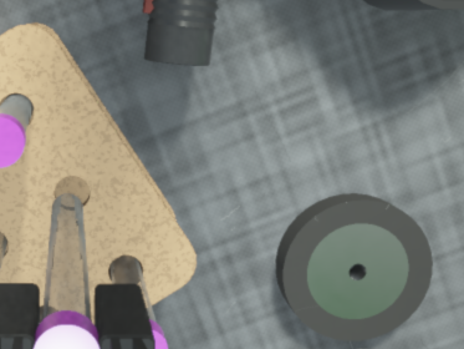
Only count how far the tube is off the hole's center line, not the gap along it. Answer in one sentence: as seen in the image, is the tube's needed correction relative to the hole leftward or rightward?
Its needed correction is rightward.
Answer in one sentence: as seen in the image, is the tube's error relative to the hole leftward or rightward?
Its error is leftward.
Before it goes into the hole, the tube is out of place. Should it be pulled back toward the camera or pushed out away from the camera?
Pulled back
